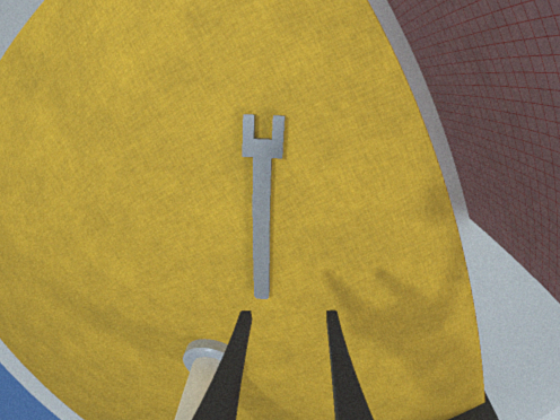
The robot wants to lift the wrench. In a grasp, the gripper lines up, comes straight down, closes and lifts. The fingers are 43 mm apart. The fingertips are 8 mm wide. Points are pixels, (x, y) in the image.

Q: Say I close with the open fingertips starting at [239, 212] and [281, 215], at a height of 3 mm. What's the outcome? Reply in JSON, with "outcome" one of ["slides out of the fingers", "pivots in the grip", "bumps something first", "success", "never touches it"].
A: {"outcome": "success"}
